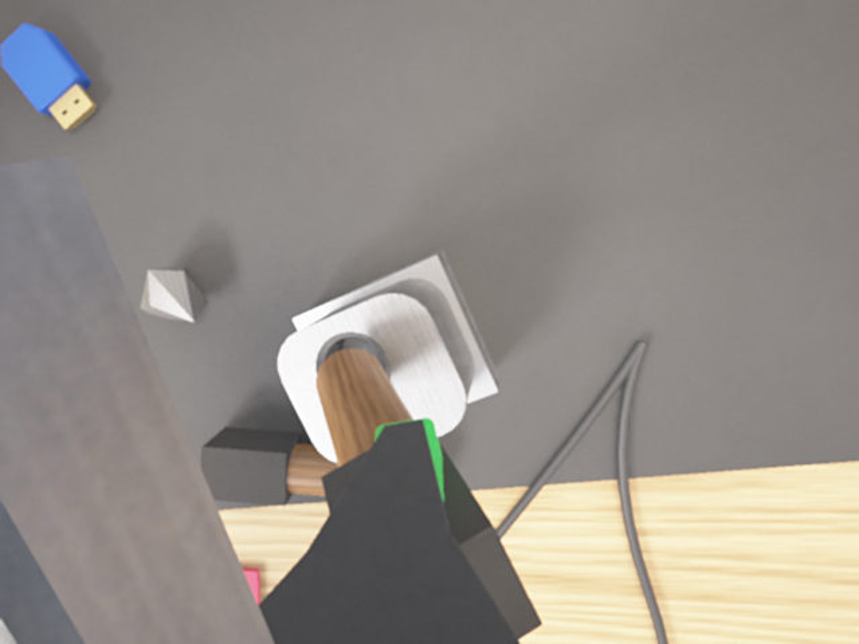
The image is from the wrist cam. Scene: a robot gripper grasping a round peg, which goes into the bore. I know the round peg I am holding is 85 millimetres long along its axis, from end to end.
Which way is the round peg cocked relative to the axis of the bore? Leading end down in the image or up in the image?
up
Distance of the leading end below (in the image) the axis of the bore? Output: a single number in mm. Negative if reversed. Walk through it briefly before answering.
Leading end at (350, 380), bore at (352, 369)
Gap along the axis ≈ 10.9 mm
Pushed straight in, it lands at (361, 368)
Its miss has a component of 1.4 px up in the image
Scale that way ≈ 3.28 px/mm
Offset = 1.4 / 3.28 = 0.4 mm
=> -0.4
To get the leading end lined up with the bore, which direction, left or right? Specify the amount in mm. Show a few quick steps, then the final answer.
Leading end at (350, 380), bore at (352, 369)
Gap along the axis ≈ 10.9 mm
Pushed straight in, it lands at (361, 368)
Its miss has a component of 8.8 px right
Scale that way ≈ 3.31 px/mm
Offset = 8.8 / 3.31 = 2.7 mm
=> left, 2.7 mm
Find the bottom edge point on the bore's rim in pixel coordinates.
(353, 400)
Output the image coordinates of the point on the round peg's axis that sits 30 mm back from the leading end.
(372, 432)
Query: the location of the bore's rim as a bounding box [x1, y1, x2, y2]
[321, 338, 384, 400]
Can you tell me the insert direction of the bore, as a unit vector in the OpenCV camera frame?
[0.17, -0.22, 0.96]
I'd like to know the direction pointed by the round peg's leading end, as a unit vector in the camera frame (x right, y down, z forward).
[-0.30, -0.29, 0.91]
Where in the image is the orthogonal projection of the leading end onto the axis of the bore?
(340, 381)
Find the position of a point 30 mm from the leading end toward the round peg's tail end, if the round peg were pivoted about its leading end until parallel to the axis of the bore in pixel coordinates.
(309, 424)
